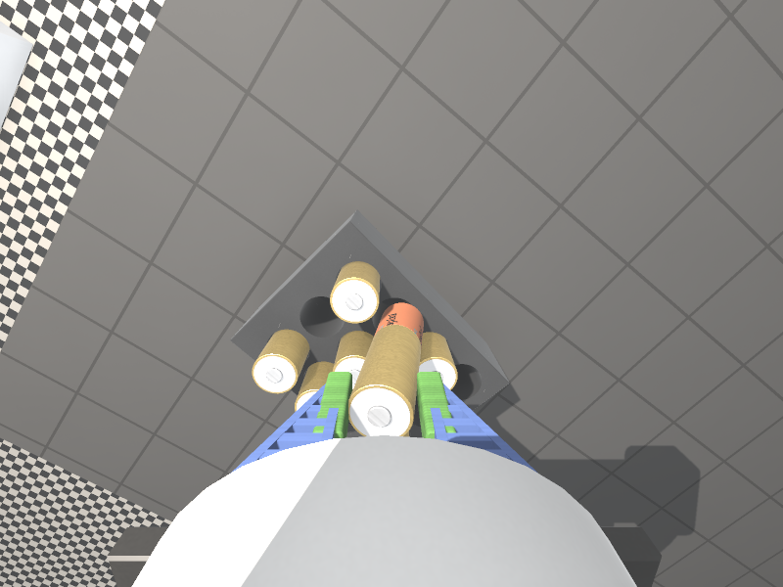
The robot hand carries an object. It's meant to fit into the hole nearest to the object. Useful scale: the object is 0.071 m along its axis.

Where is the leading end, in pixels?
(402, 322)
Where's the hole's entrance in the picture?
(394, 318)
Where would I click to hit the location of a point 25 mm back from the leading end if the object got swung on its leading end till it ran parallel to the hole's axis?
(405, 346)
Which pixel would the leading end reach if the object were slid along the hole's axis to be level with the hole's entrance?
(402, 318)
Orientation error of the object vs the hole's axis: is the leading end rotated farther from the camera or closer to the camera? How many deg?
1° farther
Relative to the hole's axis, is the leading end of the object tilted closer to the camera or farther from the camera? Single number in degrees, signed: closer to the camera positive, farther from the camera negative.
-1
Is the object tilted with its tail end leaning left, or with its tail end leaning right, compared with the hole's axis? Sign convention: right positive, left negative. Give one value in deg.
-8
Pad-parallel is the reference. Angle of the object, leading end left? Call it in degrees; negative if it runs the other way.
-9
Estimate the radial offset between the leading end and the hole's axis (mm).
4
